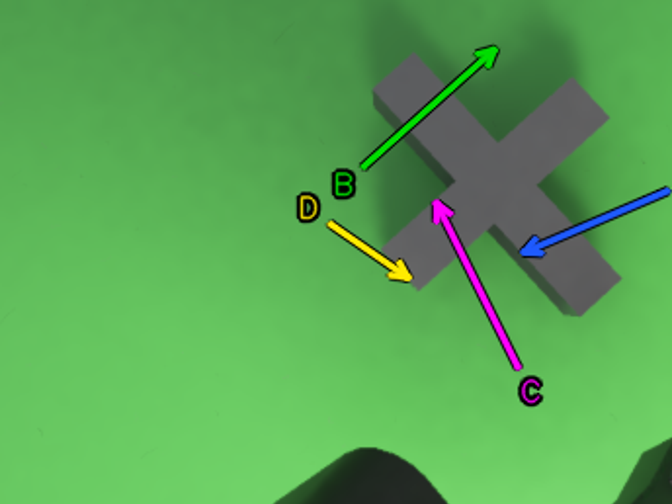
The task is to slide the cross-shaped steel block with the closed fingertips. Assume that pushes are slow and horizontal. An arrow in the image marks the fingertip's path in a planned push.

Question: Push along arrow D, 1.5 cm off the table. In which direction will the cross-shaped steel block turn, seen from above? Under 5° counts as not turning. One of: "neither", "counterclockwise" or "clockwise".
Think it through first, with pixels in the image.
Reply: The push goes from (330, 224) to (407, 277).
In the image, it goes mostly right.
The center of mass is at (491, 188).
The push's line passes below the center of mass.
Pushing right, below the center of mass, turns it counterclockwise.
Answer: counterclockwise
